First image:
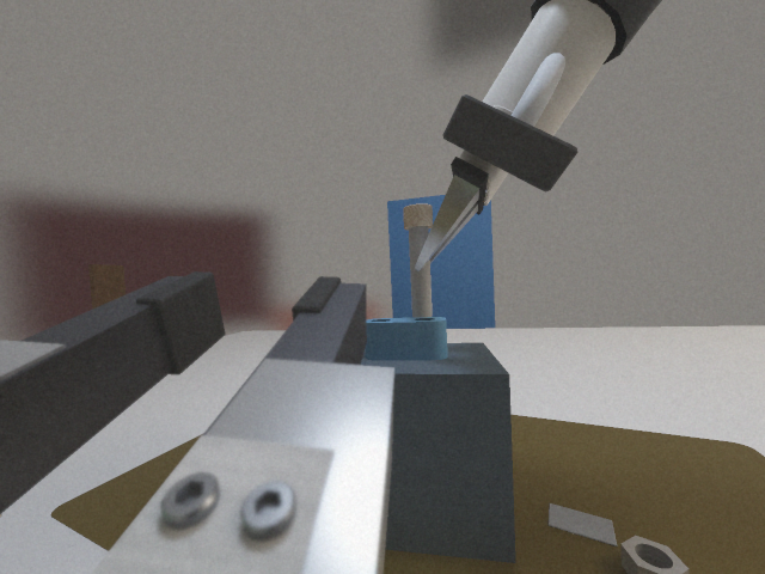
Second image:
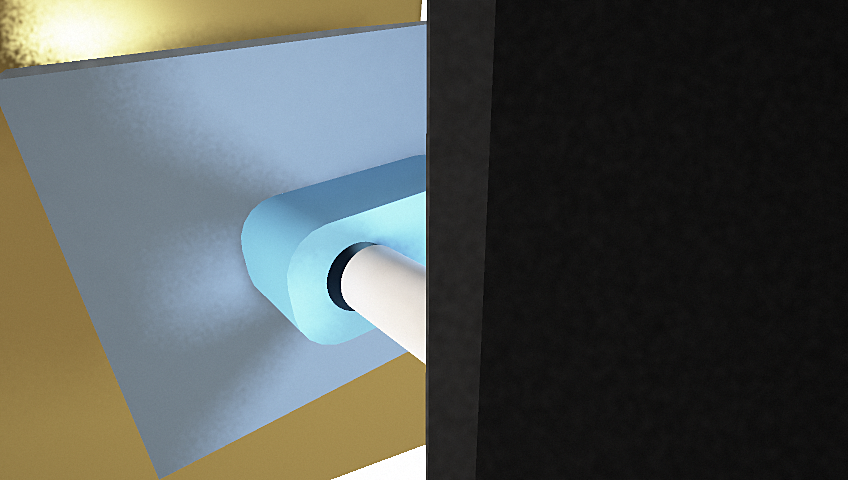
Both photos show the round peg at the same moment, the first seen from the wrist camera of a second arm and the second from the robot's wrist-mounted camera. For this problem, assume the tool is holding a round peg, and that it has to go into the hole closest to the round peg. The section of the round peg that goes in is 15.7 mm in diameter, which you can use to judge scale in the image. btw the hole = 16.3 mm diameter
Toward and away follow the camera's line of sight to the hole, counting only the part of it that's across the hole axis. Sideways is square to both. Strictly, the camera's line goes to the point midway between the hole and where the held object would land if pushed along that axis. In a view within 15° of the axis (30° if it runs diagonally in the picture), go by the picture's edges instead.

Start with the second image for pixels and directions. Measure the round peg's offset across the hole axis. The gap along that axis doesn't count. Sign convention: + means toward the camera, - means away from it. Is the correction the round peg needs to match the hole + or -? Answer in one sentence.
The correction is +.
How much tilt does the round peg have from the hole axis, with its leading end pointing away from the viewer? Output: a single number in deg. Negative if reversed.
0
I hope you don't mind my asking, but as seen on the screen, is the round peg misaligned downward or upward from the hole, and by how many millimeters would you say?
Upward, 1 mm
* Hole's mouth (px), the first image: x=424, y=319
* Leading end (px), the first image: x=422, y=316
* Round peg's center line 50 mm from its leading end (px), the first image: x=419, y=253
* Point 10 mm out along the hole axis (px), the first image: x=424, y=306
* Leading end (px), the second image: x=372, y=278
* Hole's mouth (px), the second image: x=360, y=276
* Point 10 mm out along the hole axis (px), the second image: x=383, y=292
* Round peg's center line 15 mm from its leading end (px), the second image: x=411, y=303
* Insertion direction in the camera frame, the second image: [-0.59, -0.27, 0.76]
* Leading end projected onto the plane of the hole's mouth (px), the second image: x=367, y=275
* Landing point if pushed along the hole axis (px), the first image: x=422, y=319
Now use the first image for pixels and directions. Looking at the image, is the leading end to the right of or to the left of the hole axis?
Left
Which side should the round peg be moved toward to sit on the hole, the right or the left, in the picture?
right
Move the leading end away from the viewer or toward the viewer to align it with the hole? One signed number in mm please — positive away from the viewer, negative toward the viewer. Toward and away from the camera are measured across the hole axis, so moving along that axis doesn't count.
0
